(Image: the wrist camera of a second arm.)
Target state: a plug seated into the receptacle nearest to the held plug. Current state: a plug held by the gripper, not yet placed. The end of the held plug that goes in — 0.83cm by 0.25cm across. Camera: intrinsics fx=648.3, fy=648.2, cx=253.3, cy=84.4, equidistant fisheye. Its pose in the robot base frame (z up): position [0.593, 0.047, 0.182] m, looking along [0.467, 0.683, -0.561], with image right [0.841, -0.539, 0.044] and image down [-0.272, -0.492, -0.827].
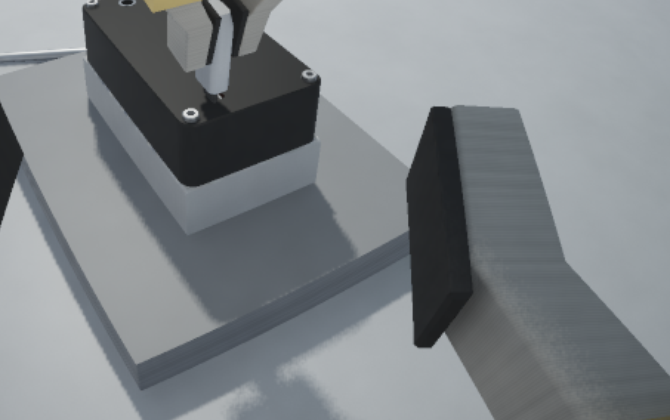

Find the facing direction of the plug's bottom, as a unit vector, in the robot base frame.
[0.01, 0.11, -0.99]
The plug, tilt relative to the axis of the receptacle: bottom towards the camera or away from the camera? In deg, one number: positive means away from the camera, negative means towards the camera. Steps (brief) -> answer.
Bottom at (210, 96)
30 mm back along its center line: (214, 33)
If it were straight, that would be at (210, 28)
The difference has a component of 4.2 px towards the camera
At about 1.36 px/mm, that's 4.2 / 1.36 = 3.1 mm
Its rear end leans asin(3.1 / 30) = 6° that way, so its bottom points away from the camera
So: 6
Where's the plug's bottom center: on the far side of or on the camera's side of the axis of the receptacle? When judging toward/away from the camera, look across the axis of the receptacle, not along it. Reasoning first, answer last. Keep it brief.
Bottom at (210, 96), receptacle at (216, 92)
Gap along the axis ≈ 0.9 mm
Pushed straight in, it lands at (210, 98)
Its miss has a component of 6.0 px towards the camera
Scale that way ≈ 1.47 px/mm
Offset = 6.0 / 1.47 = 4.1 mm
So: Camera's side
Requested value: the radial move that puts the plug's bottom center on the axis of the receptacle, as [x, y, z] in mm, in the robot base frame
[4.2, 2.3, 0.0]
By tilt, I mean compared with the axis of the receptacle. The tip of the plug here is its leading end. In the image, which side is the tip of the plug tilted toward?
Left
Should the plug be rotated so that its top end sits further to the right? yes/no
no
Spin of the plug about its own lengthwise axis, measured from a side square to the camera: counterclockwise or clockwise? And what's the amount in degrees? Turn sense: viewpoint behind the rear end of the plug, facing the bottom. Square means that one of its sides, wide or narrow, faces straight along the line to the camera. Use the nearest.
Unclear from this view: somewhere between 13 degrees counterclockwise and 43 degrees counterclockwise. I'd look again from closer, or from another side.
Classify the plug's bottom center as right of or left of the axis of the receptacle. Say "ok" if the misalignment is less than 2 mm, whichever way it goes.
Left
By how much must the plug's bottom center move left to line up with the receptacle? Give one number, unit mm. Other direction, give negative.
-2.5
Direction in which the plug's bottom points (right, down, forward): [-0.10, 0.76, 0.64]
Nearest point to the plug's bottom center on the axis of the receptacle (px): (216, 90)
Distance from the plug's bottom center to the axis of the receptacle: 4.8 mm
